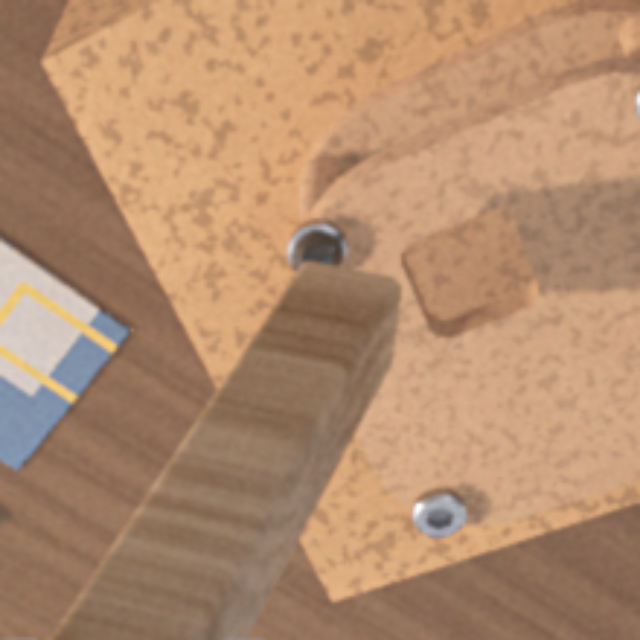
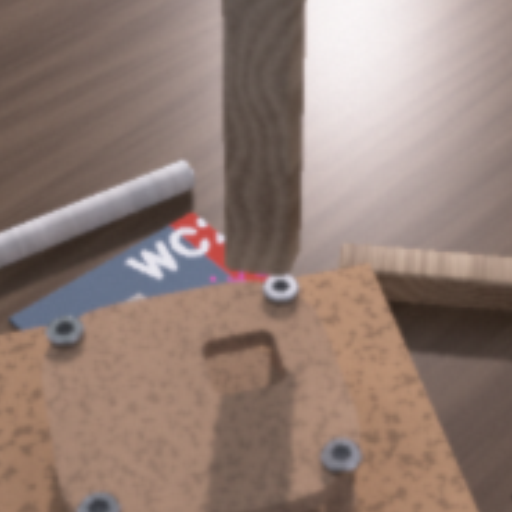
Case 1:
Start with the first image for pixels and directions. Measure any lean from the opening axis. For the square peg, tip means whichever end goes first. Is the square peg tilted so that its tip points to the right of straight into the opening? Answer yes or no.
yes

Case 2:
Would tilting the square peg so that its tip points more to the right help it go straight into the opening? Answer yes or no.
no

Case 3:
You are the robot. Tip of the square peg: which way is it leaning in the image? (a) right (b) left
a

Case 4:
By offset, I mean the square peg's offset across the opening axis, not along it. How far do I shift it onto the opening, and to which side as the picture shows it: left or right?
13.8 mm to the right

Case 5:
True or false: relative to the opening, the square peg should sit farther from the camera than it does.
True

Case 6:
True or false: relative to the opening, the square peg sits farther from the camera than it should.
False

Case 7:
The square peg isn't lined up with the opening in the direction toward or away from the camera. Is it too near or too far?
Too near

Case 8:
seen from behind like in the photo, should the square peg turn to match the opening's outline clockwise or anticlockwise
anticlockwise

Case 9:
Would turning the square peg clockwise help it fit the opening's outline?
No.

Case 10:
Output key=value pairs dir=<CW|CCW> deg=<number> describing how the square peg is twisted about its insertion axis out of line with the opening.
dir=CW deg=28
